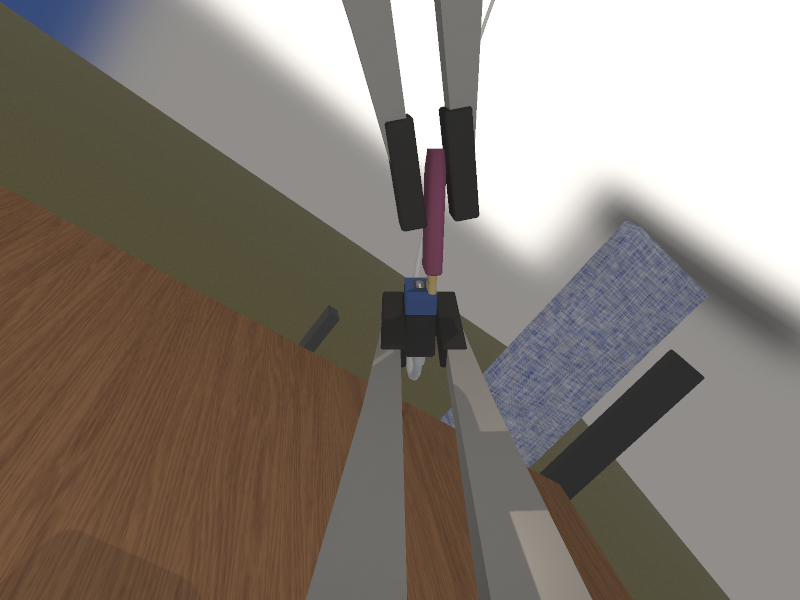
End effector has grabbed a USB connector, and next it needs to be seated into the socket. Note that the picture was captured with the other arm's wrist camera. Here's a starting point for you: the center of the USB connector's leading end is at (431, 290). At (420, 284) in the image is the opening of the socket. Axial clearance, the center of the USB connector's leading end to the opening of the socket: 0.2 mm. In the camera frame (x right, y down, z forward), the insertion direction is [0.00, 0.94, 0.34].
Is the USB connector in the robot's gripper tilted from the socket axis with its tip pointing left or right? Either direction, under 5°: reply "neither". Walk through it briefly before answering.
Tip at (431, 290)
30 mm back along its center line: (434, 196)
If it were straight, that would be at (434, 196)
The difference has a component of 0.0 px left
At about 3.33 px/mm, that's 0.0 / 3.33 = 0.0 mm
Its rear end leans asin(0.0 / 30) = 0° that way
Final answer: neither
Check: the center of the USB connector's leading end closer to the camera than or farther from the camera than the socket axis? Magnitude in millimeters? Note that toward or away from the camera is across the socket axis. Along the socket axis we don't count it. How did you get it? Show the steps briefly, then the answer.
Tip at (431, 290), socket at (420, 284)
Gap along the axis ≈ 0.2 mm
Pushed straight in, it lands at (431, 291)
Its miss has a component of 6.6 px closer to the camera
Scale that way ≈ 0.97 px/mm
Offset = 6.6 / 0.97 = 6.8 mm
Final answer: Closer, 6.8 mm
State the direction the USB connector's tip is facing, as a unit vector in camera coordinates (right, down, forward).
[0.00, 0.94, 0.34]
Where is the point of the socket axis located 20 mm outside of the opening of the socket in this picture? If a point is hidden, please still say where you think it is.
(421, 225)
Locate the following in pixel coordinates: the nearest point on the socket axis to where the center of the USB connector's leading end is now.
(420, 283)
